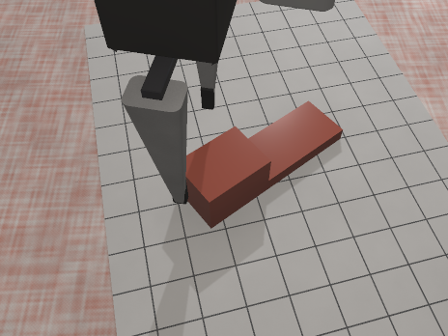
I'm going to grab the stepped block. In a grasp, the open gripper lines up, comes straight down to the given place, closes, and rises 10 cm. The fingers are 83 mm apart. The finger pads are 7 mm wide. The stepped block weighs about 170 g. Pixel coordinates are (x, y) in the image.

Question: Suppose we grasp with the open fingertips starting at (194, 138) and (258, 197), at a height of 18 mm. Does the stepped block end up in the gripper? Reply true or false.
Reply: true
